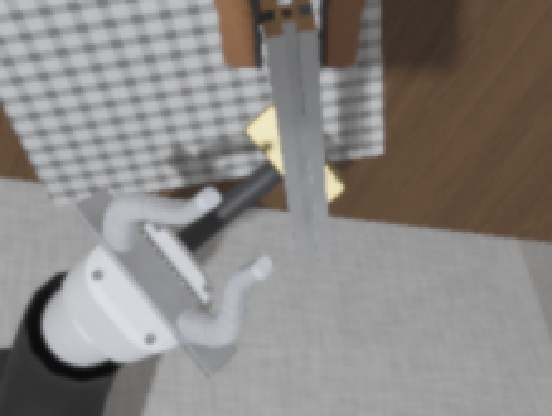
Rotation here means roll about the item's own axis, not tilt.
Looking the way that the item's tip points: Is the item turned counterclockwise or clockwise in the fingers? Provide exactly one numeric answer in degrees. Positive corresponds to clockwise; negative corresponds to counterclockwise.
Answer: -9

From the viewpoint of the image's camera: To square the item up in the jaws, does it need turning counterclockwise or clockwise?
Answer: clockwise
